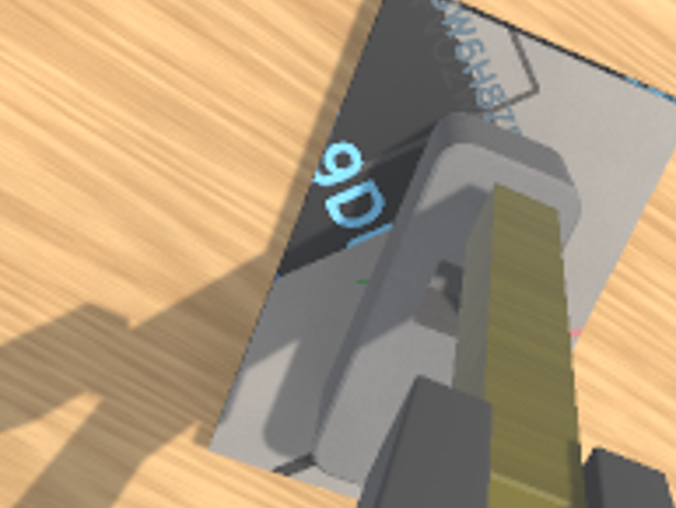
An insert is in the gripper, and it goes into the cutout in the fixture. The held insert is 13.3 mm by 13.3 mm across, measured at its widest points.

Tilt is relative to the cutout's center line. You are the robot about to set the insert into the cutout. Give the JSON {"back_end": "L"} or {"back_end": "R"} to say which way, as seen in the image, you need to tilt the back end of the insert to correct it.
{"back_end": "R"}
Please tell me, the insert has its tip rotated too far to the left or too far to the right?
Too far to the right.
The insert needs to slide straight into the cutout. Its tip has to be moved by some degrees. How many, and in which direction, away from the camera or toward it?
1.5 degrees, away from the camera.
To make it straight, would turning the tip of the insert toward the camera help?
No
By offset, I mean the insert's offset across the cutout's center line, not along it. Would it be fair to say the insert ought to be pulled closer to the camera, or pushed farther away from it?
pushed
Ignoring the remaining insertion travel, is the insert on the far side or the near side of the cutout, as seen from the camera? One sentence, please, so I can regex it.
It is on the near side.
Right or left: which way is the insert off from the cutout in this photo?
It's off to the right.
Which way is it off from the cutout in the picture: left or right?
Right
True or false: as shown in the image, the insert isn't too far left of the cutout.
True
